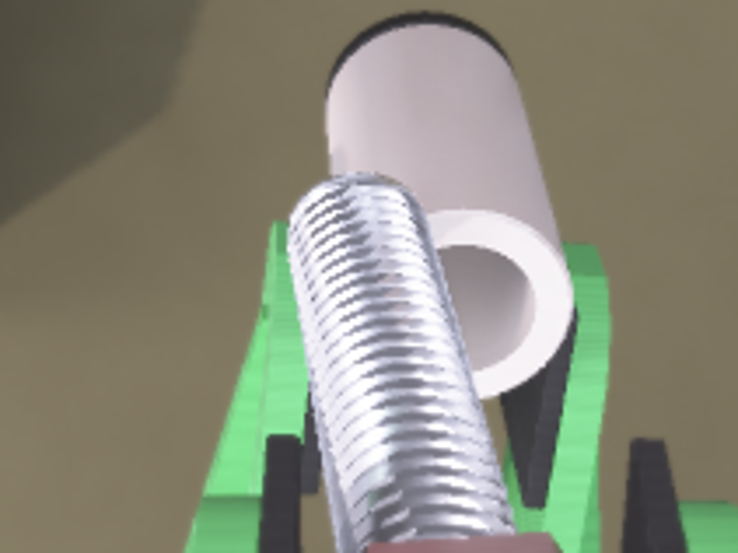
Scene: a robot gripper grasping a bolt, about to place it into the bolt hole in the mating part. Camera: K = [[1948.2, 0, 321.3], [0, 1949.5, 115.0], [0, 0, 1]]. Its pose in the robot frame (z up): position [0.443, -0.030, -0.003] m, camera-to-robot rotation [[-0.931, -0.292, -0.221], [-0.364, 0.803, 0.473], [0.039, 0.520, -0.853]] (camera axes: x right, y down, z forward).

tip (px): (356, 230)
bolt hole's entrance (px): (458, 310)
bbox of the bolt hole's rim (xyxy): [381, 245, 536, 374]
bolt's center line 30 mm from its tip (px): (407, 453)
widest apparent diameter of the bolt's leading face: 138 px
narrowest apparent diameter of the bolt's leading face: 117 px
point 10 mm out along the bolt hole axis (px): (471, 380)
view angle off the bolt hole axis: 35°
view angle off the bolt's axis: 32°
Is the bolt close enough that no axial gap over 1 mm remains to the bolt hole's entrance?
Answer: yes
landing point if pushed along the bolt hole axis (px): (356, 224)
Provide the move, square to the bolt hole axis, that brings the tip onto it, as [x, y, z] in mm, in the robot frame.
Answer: [-11.5, 5.0, 0.5]
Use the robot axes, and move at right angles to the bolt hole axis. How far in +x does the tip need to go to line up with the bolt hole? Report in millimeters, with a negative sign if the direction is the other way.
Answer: -11.5
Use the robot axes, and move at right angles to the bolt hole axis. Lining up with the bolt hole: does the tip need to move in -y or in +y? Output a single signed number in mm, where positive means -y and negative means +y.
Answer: -5.0
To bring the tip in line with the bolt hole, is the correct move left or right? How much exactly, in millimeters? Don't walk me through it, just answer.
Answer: right, 7.6 mm
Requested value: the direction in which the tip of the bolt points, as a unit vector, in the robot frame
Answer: [0.04, 0.08, -1.00]
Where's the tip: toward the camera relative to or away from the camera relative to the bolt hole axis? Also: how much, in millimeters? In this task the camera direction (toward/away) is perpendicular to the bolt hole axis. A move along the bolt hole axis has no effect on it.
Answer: toward, 10.0 mm
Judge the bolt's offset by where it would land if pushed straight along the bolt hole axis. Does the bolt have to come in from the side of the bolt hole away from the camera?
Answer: No
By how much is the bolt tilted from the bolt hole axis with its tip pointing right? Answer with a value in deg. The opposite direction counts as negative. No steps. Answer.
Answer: -4
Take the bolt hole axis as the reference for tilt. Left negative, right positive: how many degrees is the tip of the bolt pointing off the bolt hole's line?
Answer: -4°
